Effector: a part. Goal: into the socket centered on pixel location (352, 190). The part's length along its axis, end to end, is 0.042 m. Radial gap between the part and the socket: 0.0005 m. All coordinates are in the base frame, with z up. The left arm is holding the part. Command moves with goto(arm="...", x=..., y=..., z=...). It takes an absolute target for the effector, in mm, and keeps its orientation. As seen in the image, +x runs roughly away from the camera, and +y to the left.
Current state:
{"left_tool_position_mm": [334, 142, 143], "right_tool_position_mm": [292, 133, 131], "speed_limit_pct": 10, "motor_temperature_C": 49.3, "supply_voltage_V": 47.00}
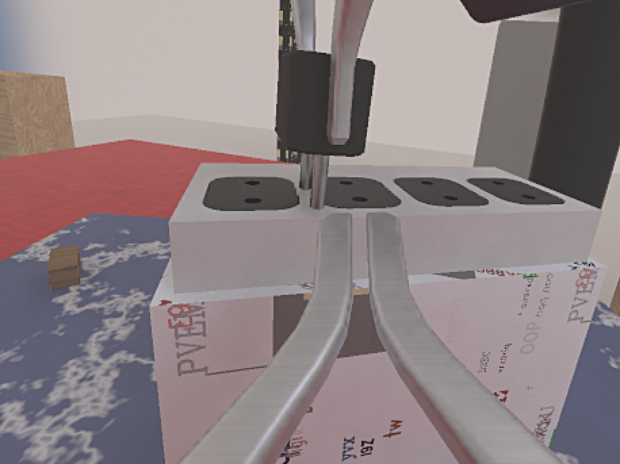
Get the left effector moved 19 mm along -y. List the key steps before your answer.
Now at [334, 142, 143]
Move by [0, -19, 0]
x: 334 + 0 = 334
y: 142 - 19 = 123
z: 143 + 0 = 143
Answer: goto(arm="left", x=334, y=123, z=143)
